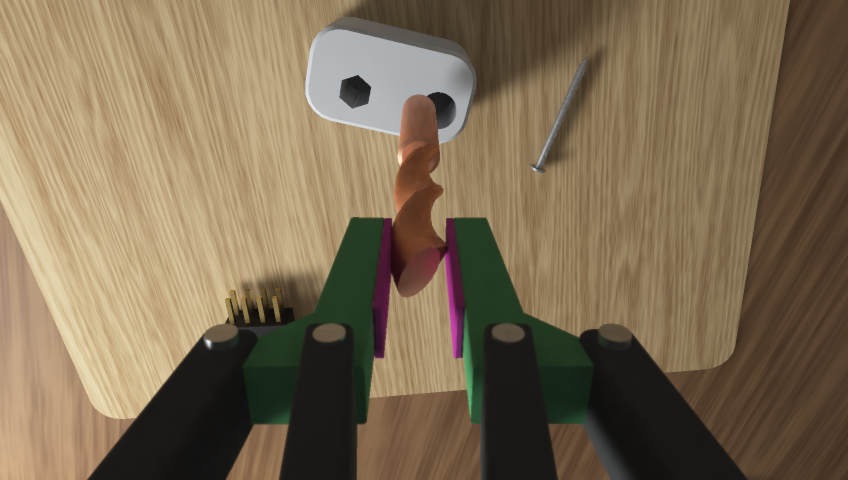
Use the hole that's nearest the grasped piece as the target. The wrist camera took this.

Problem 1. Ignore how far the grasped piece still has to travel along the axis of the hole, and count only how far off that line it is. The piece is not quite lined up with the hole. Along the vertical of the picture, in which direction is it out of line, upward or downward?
Upward
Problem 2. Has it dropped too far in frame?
No
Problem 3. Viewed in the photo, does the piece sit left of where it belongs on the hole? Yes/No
Yes
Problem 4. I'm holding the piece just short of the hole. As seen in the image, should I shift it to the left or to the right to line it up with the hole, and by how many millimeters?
To the right, 8 mm
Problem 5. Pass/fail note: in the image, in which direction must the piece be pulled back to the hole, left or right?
Right
